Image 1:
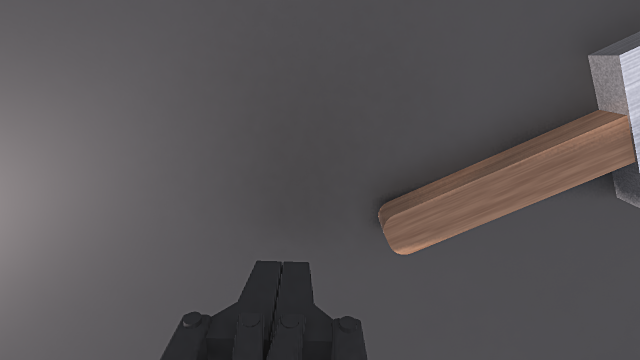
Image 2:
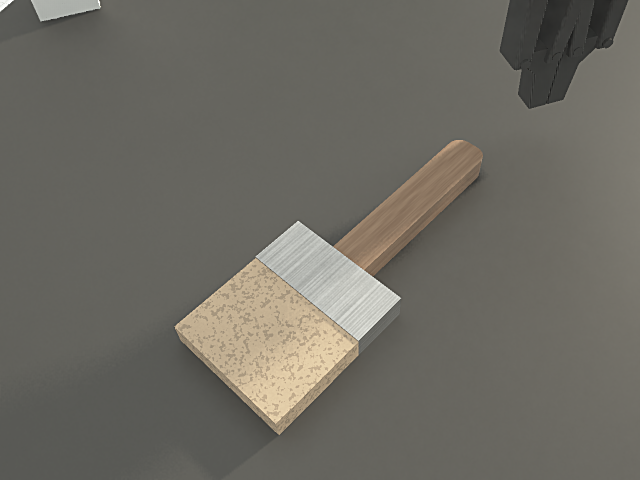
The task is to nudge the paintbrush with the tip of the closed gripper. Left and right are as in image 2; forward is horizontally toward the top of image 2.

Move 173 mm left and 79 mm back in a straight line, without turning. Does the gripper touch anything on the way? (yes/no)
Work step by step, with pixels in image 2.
Path of the gripper's tip: (540, 96) to (164, 238)
Height above the table: 22 mm to 22 mm
Nothing is in the way.
Answer: no
